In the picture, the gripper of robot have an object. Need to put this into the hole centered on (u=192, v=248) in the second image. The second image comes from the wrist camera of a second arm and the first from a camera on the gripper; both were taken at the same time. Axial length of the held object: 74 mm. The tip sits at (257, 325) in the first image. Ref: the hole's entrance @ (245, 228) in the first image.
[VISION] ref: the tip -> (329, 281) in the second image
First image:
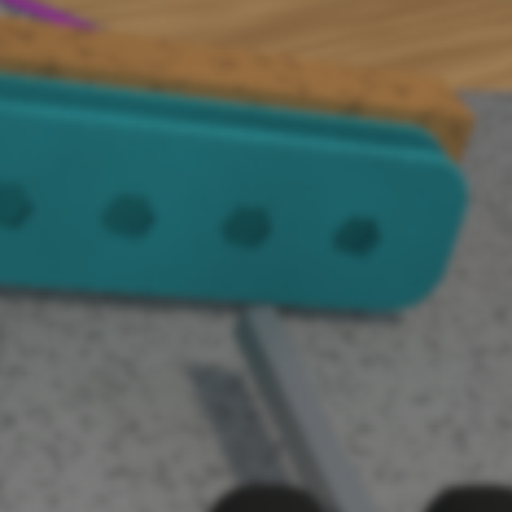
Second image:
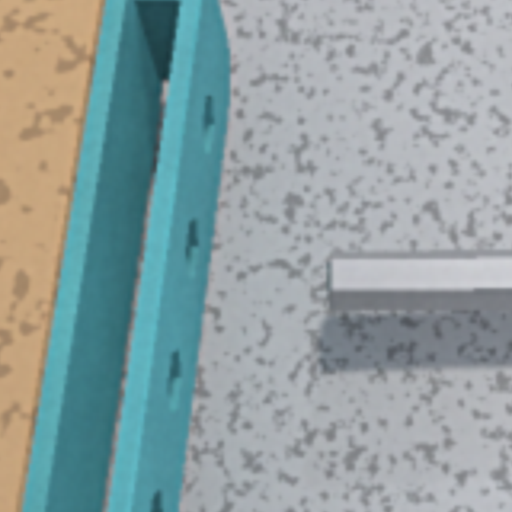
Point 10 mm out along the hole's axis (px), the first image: (262, 264)
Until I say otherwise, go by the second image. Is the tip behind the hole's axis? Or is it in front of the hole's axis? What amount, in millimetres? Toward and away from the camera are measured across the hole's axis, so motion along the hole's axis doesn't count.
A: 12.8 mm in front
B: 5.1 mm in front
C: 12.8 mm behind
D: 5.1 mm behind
D
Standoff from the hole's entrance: 16.0 mm
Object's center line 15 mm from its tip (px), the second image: (452, 280)
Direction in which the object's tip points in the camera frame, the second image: [-1.00, 0.01, -0.02]
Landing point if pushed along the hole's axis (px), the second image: (198, 277)
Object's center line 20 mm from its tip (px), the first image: (300, 415)
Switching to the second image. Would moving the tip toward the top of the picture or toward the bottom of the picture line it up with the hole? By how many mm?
Up, 3.4 mm
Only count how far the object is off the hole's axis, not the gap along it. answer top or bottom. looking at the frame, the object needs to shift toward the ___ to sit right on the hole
top
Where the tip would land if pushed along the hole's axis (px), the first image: (232, 265)
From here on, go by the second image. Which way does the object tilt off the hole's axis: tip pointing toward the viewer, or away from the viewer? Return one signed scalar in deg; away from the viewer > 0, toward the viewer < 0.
-3
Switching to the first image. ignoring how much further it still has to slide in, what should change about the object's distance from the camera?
make it closer
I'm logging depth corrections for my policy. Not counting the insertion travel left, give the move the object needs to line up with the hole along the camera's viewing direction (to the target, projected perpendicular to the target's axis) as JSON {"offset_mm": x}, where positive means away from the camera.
{"offset_mm": -4.7}
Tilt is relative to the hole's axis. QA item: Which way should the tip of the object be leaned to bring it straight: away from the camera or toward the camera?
The tip should be leaned 3° away from the camera.
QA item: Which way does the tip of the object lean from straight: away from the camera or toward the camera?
The tip leans 3° toward the camera.
